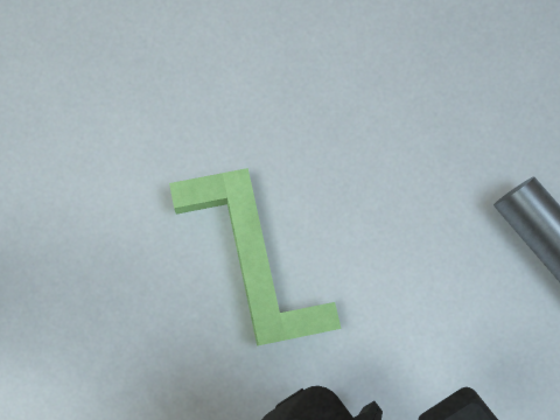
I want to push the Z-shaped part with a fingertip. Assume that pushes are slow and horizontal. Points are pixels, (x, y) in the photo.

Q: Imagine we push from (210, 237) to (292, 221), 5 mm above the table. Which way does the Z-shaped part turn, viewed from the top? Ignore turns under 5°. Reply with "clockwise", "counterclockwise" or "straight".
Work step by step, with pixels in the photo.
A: In the photo, it goes mostly right.
The center of mass is at (252, 256).
The push's line passes above the center of mass.
Pushing right, above the center of mass, turns it clockwise.
Answer: clockwise
